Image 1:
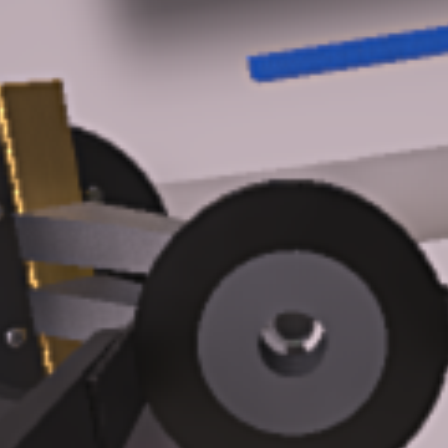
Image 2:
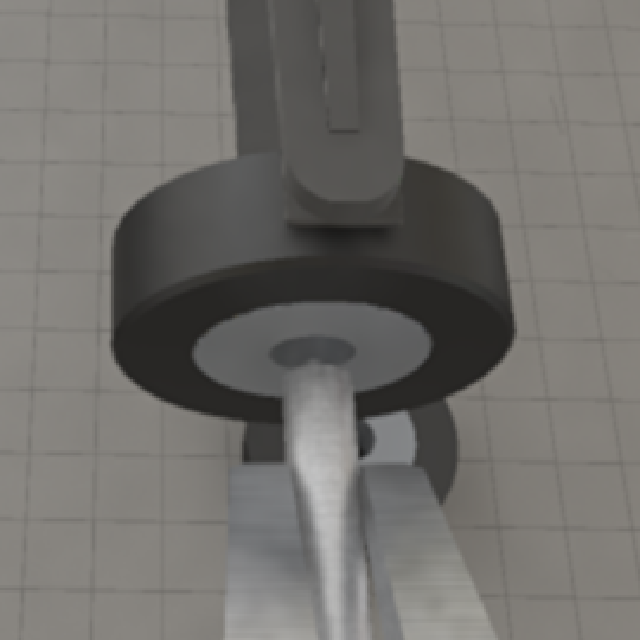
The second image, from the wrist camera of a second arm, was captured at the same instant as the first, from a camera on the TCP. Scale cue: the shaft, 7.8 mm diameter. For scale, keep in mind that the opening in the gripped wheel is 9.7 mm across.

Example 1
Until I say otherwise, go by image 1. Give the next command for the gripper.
It's lined up and straight, so push it straight on.
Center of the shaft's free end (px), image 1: (291, 324)
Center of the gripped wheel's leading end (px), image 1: (291, 324)
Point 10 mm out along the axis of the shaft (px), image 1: (292, 338)
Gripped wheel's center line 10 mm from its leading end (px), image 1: (292, 339)
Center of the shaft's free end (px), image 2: (316, 368)
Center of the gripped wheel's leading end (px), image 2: (312, 353)
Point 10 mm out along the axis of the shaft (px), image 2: (310, 287)
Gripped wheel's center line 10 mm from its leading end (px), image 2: (306, 273)
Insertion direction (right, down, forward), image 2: [0.00, 0.83, -0.56]
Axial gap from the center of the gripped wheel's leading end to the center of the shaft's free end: 1.9 mm
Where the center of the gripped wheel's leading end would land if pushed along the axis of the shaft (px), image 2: (313, 369)
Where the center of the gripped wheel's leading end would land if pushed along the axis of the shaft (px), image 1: (291, 322)
